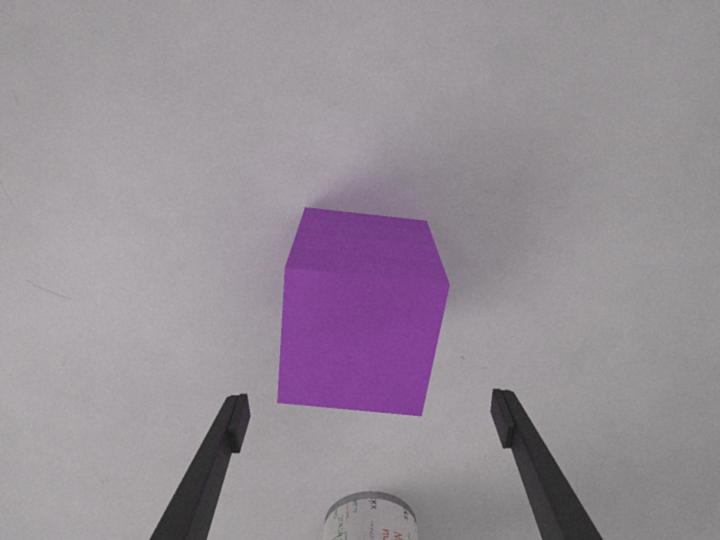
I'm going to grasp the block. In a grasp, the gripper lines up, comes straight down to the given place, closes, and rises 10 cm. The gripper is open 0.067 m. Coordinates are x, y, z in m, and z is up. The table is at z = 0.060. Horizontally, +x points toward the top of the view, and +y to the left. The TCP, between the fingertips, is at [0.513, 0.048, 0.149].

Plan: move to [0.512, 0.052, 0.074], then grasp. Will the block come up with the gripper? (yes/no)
yes

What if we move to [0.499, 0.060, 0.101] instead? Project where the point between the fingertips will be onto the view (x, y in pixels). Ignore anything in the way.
[335, 347]

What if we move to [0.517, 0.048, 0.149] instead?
[369, 391]
